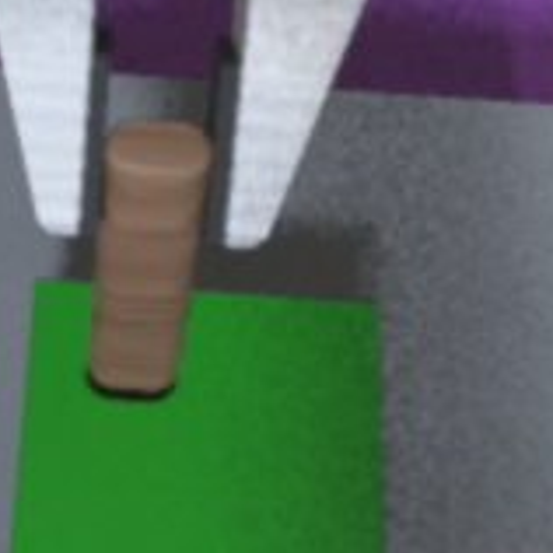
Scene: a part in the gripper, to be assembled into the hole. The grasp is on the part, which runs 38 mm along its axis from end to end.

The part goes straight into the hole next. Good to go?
Yes. It's lined up and straight, so slide it straight in.
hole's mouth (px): (131, 372)
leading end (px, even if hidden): (132, 366)
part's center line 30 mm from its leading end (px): (152, 196)
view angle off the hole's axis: 29°
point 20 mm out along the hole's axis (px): (144, 266)
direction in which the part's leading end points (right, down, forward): [-0.01, 0.53, 0.85]
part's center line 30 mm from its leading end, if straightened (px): (152, 196)
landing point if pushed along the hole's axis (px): (132, 372)
